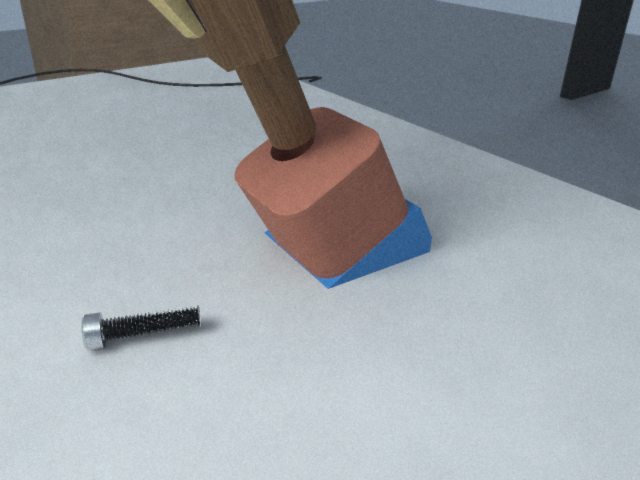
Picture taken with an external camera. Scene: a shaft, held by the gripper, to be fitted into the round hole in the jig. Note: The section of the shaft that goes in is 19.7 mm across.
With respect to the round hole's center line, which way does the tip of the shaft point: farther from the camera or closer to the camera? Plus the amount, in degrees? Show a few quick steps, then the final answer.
Tip at (292, 132)
50 mm back along its center line: (244, 22)
If it were straight, that would be at (233, 21)
The difference has a component of 5.5 px closer to the camera
At about 1.11 px/mm, that's 5.5 / 1.11 = 5.0 mm
Its tail end leans asin(5.0 / 50) = 6° that way, so its tip points farther from the camera
Final answer: farther, 6°
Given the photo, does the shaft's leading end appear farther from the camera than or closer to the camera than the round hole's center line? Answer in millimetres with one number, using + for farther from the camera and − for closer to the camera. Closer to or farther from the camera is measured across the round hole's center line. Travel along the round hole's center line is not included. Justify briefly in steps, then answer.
Tip at (292, 132), round hole at (292, 144)
Gap along the axis ≈ 7.1 mm
Pushed straight in, it lands at (299, 145)
Its miss has a component of 4.5 px closer to the camera
Scale that way ≈ 1.34 px/mm
Offset = 4.5 / 1.34 = 3.4 mm
Final answer: -3.4
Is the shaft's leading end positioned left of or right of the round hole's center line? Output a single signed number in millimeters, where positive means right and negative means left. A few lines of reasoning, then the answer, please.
Tip at (292, 132), round hole at (292, 144)
Gap along the axis ≈ 7.1 mm
Pushed straight in, it lands at (299, 145)
Its miss has a component of 5.9 px right
Scale that way ≈ 2.44 px/mm
Offset = 5.9 / 2.44 = 2.4 mm
Final answer: +2.4
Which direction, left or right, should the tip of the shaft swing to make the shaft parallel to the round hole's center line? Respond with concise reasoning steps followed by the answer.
Tip at (292, 132)
50 mm back along its center line: (244, 22)
If it were straight, that would be at (233, 21)
The difference has a component of 9.1 px right
At about 2.95 px/mm, that's 9.1 / 2.95 = 3.1 mm
Its tail end leans asin(3.1 / 50) = 4° that way, so its tip points left
Final answer: right
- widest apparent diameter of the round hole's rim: 48 px
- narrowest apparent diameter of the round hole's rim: 26 px
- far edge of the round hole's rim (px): (286, 132)
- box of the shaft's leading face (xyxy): [269, 115, 316, 149]
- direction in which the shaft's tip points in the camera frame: [0.29, 0.61, 0.73]
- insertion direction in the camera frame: [0.38, 0.65, 0.66]
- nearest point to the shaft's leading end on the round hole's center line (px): (285, 131)
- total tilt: 7°
